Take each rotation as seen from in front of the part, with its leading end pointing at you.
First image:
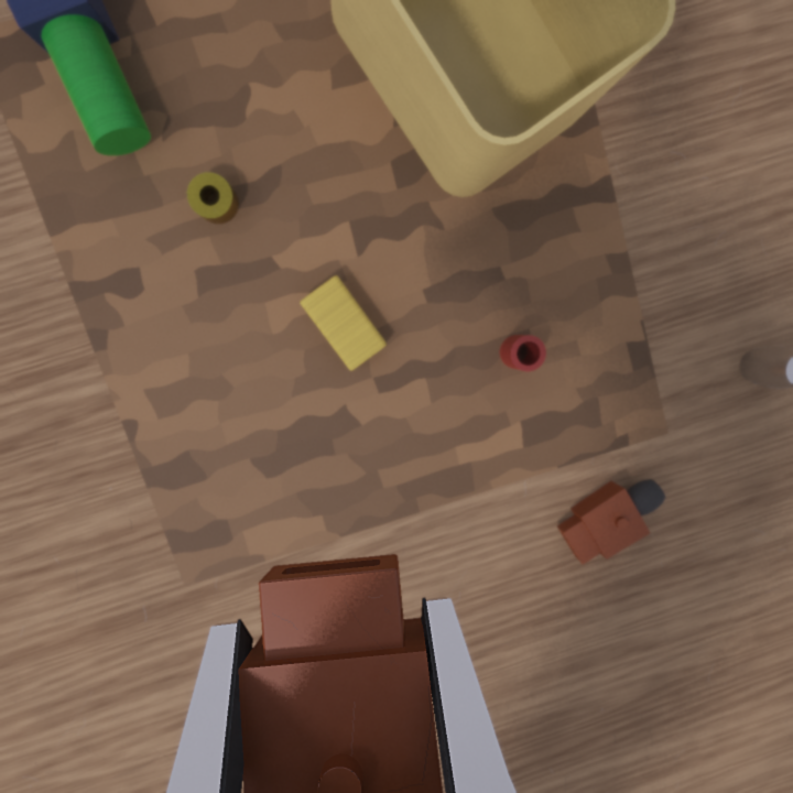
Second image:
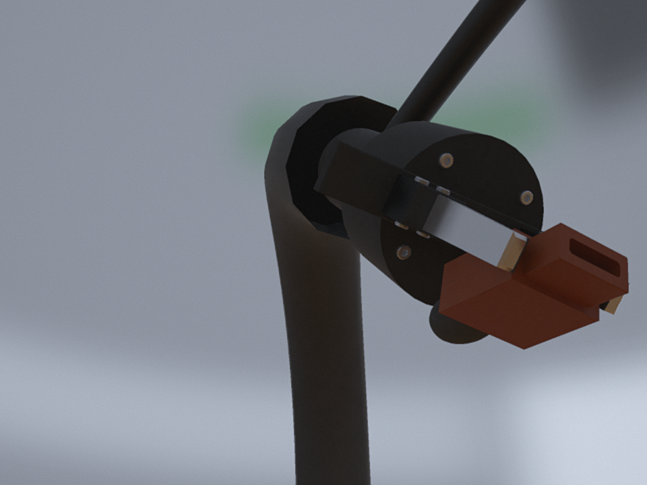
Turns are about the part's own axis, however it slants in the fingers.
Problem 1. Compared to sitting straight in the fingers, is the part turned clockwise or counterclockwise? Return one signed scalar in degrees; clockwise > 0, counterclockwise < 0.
4
